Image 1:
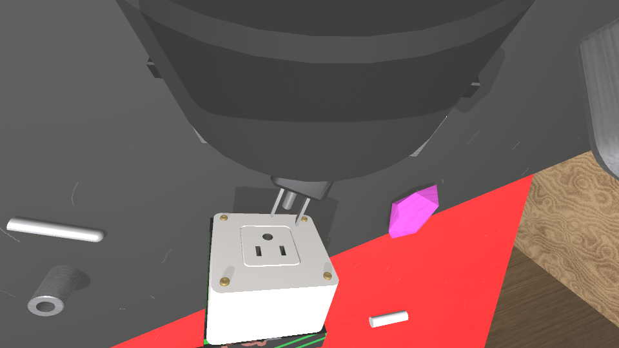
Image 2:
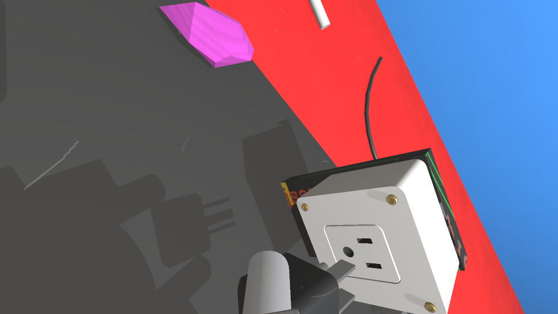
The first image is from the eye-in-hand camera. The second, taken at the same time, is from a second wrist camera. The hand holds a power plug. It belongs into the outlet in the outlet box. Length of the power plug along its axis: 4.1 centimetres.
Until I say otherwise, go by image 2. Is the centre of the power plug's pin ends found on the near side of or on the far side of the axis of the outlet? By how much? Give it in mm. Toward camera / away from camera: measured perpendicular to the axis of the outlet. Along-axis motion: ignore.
Near side, 4.3 mm

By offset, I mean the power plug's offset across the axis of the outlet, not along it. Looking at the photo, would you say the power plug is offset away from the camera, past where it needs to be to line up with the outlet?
No

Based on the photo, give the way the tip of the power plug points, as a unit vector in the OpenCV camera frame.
[0.71, -0.13, 0.69]

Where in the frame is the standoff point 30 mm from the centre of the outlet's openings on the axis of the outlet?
(327, 296)

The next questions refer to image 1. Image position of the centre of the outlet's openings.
(269, 244)

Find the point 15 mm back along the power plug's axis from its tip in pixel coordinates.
(296, 187)

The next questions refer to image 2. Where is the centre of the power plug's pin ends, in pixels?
(337, 272)

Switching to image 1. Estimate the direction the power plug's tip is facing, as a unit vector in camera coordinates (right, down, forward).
[-0.38, 0.86, 0.33]

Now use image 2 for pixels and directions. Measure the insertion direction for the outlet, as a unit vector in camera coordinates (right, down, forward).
[0.64, -0.31, 0.70]

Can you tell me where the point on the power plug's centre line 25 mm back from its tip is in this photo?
(296, 305)

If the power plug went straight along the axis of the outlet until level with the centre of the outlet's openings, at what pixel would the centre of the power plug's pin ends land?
(359, 244)

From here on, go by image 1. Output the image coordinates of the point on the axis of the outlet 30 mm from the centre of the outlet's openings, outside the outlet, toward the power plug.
(278, 196)

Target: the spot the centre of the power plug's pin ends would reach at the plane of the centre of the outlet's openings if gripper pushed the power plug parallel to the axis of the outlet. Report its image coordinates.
(278, 246)

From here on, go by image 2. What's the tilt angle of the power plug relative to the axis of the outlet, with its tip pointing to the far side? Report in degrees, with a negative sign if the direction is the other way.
6

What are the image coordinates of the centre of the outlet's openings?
(359, 252)

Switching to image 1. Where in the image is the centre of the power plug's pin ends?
(285, 213)

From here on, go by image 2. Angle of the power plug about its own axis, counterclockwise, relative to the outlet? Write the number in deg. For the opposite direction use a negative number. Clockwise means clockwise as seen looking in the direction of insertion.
-17

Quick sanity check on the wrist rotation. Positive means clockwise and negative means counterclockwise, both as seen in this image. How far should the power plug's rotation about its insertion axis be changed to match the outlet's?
-17°

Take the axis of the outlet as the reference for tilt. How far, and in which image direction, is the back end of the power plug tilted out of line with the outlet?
9° to the left

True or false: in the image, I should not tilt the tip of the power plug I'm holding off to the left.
False
